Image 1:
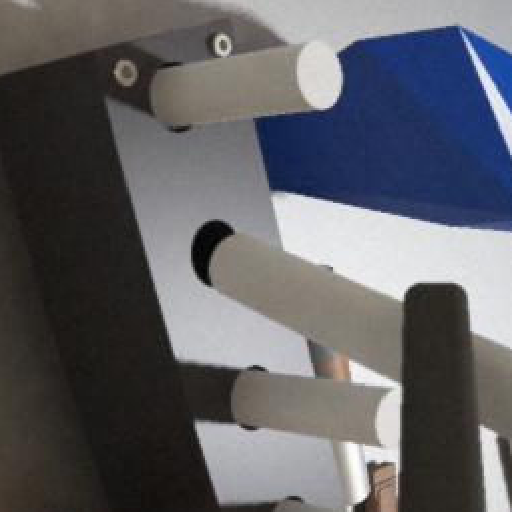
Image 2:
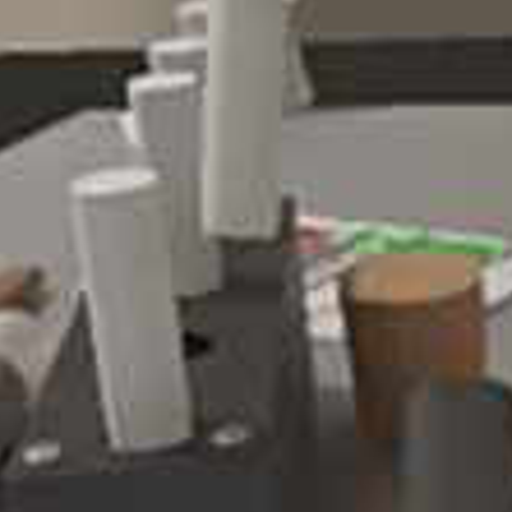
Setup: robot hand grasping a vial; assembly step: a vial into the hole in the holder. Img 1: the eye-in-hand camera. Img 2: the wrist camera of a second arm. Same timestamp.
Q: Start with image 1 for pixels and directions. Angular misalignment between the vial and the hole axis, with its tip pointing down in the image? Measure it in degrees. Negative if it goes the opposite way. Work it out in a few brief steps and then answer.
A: Tip at (232, 262)
50 mm back along its center line: (442, 362)
If it were straight, that would be at (462, 267)
The difference has a component of 95.0 px down in the image
At about 6.51 px/mm, that's 95.0 / 6.51 = 14.6 mm
Its rear end leans asin(14.6 / 50) = 17° that way, so its tip points up in the image
Final answer: -17
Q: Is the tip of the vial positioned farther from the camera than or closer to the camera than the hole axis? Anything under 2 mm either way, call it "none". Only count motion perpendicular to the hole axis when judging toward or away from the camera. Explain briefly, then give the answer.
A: Image 1: tip at (232, 262), hole at (215, 253)
Image 2: tip at (239, 235), hole at (173, 348)
Let g be the gap along the axis, d the offset away from image 1's camera, and s the offset downward in image 1
s ≈ 1.7 mm
In image 1 it looks 3.0 mm out along the axis: 0.69 g + 0.73 d = 3.0
In image 2 it looks 13.2 mm across the axis (right is positive): -0.87 d + 0.49 s = 13.2
Solving: g = 19.4 mm, d = -14.2 mm
Final answer: Closer
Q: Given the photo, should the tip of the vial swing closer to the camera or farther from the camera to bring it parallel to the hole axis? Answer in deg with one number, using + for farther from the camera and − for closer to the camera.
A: -2
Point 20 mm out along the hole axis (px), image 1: (285, 254)
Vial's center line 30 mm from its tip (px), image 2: (245, 48)
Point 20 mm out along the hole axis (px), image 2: (156, 234)
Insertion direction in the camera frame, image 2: [0.12, 0.95, 0.30]
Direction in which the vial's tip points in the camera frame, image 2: [-0.03, 1.00, 0.05]
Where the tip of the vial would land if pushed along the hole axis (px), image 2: (254, 347)
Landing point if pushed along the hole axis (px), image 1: (164, 261)
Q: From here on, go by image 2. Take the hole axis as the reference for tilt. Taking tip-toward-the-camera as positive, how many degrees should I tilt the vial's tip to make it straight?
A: -14 degrees
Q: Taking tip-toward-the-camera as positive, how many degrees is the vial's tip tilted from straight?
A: 14 degrees
